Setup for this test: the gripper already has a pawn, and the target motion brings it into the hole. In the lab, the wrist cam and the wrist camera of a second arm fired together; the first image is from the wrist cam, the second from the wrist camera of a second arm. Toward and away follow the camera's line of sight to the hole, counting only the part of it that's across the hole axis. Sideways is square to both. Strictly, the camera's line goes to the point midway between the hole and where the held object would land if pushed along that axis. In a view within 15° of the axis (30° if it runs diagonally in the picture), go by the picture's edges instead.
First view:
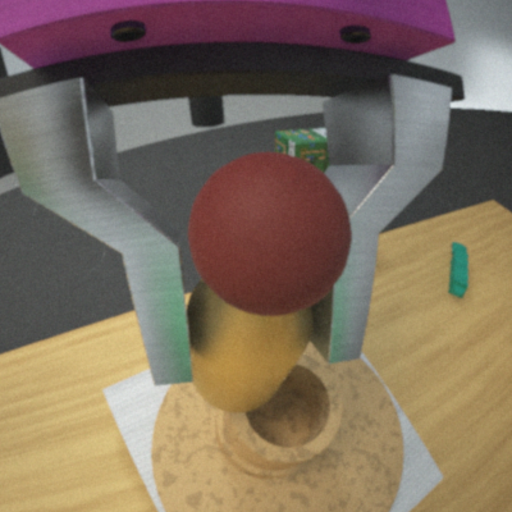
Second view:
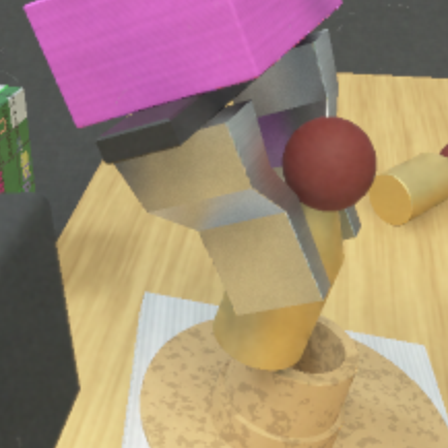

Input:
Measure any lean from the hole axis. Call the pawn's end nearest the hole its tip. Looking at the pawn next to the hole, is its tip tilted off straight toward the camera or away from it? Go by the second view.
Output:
Its tip is tilted off away from the camera.

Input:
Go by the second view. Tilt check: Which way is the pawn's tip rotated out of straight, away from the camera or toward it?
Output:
The tip is rotated 3° away from the camera.

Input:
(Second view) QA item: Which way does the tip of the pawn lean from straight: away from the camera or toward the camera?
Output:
The tip leans 3° away from the camera.

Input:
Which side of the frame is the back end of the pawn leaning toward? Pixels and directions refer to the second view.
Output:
Right

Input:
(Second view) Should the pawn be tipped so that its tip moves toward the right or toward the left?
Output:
Its tip should move toward the right.

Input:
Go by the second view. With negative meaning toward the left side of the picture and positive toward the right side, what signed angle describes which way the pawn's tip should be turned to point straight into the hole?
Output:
+3°

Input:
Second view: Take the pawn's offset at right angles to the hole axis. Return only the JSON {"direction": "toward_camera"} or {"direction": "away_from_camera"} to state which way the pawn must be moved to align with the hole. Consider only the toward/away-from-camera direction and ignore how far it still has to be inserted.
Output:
{"direction": "away_from_camera"}

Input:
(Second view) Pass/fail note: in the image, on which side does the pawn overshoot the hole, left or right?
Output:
Left

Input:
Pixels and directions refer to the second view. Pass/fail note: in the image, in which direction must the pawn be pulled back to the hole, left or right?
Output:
Right

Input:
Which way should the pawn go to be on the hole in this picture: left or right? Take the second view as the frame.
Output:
right
